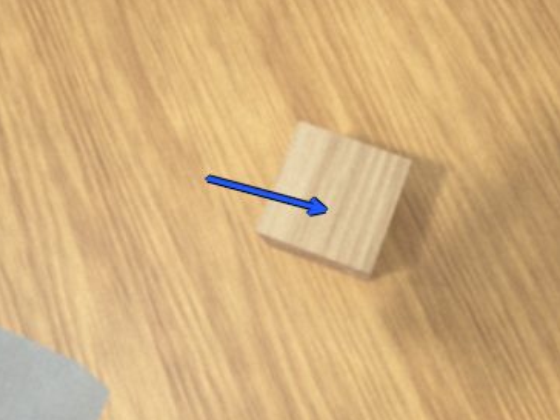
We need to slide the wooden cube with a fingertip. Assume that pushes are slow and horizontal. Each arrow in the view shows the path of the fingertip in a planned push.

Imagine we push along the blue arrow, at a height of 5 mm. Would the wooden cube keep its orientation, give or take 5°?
Yes.
